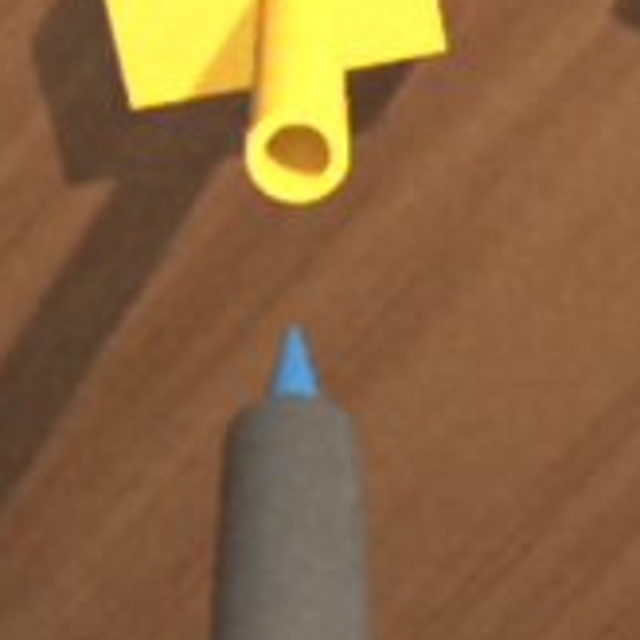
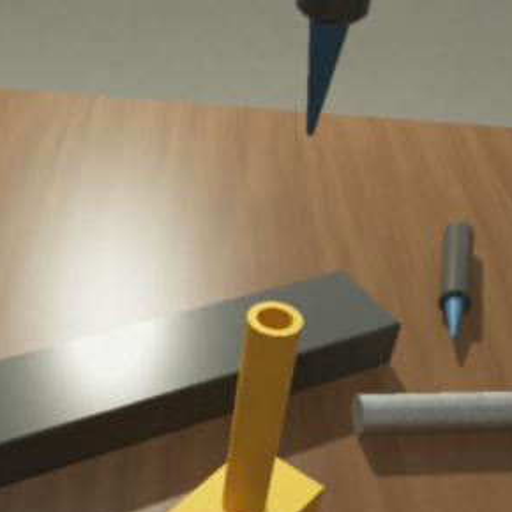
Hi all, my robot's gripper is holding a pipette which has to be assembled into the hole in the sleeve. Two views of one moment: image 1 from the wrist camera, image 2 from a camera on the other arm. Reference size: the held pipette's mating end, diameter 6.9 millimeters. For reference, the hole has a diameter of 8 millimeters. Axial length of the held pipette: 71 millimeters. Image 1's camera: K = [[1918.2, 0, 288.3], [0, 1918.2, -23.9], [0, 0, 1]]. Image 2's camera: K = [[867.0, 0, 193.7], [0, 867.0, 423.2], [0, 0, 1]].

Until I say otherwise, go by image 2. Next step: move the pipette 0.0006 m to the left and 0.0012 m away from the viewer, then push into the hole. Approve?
Yes. It's already straight, so go ahead.
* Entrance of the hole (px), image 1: (297, 154)
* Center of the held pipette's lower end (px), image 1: (291, 334)
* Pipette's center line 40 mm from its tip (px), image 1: (290, 588)
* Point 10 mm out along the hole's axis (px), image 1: (297, 189)
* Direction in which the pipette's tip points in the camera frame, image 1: [0.01, -0.30, 0.96]
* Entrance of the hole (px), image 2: (275, 318)
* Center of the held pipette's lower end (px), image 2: (309, 133)
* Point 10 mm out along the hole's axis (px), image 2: (281, 278)
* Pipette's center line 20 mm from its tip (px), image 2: (330, 15)
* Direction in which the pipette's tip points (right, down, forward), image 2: [-0.07, 0.72, 0.69]
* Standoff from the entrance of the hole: 0.0414 m
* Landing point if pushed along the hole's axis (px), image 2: (277, 322)
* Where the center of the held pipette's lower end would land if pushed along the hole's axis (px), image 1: (293, 164)
